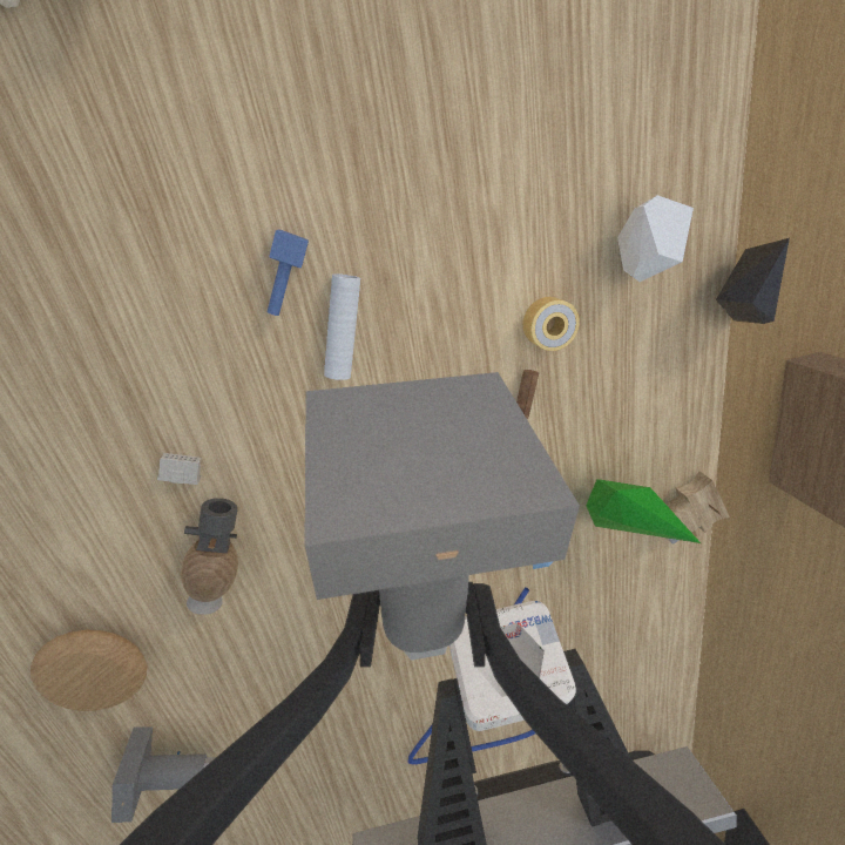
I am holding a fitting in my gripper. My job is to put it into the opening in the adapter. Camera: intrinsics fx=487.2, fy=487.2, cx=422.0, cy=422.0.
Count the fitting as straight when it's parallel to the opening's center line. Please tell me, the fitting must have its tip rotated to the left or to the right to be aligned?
To the right.
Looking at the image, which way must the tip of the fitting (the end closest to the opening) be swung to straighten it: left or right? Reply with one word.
right
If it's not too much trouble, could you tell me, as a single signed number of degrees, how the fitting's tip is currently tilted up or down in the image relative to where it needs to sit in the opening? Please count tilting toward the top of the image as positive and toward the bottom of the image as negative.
-14.9°
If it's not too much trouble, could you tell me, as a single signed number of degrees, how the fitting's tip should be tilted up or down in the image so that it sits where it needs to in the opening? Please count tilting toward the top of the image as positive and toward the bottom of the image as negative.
+14.9°
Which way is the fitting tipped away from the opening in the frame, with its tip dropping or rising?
dropping
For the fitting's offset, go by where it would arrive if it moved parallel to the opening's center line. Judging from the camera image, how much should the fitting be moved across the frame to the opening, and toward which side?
22.2 mm toward the right
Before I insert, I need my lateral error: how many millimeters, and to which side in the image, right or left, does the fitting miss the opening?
22.2 mm, left
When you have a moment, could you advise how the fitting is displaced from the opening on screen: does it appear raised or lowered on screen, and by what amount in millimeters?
Raised, 4.4 mm
